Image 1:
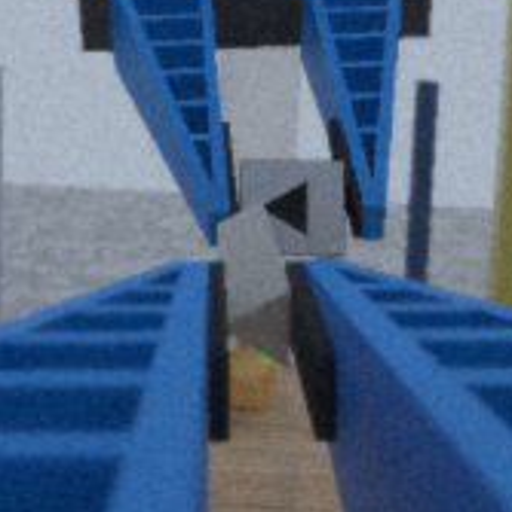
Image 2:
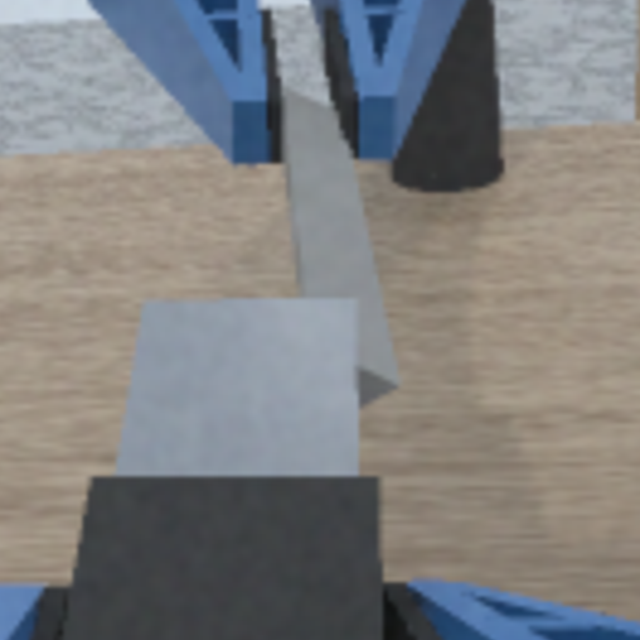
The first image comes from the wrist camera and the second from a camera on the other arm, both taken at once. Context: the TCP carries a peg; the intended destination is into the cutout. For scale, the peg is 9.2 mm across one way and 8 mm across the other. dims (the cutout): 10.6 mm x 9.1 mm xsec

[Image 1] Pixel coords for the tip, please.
[247, 224]
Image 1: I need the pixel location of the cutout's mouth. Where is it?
[291, 208]
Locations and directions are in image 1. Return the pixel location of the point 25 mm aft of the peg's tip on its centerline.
[251, 248]
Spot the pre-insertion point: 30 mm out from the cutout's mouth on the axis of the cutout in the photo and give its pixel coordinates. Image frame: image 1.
[291, 207]
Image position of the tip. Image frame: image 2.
[342, 388]
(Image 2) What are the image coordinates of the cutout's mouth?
[252, 378]
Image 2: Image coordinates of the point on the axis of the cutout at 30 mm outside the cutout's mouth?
[263, 215]
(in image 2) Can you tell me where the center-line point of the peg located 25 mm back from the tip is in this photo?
[326, 280]
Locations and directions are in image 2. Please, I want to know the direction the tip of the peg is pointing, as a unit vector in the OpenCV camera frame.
[-0.03, 0.45, -0.89]
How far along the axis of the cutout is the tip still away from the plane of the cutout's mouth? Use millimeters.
2.9 mm
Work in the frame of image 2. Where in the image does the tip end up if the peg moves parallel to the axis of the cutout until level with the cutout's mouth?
[342, 406]
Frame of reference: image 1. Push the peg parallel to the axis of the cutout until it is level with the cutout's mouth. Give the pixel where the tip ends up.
[247, 224]
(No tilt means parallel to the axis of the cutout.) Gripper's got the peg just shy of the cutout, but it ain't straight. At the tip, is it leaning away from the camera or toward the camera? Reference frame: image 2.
Toward
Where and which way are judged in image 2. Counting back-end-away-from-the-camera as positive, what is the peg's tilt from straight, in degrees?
8 degrees
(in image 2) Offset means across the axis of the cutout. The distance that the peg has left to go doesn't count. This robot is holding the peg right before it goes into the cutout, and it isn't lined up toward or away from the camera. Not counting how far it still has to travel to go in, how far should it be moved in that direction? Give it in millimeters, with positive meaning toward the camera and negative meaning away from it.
+2.8 mm
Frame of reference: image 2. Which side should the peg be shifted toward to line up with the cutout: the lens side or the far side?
the lens side
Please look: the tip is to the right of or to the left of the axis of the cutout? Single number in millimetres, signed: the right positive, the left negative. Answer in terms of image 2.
8.1
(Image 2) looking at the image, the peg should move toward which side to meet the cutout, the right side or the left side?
the left side
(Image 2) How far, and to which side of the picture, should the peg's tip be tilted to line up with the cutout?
3° to the left
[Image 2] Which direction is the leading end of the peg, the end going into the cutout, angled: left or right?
right
